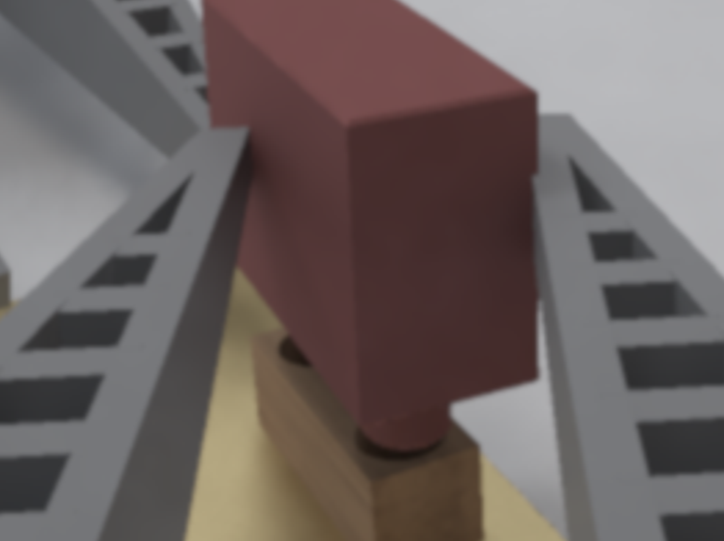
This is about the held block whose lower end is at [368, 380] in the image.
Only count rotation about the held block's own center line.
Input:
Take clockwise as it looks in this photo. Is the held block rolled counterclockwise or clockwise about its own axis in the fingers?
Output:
counterclockwise

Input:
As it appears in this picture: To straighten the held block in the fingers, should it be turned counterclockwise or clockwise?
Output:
clockwise
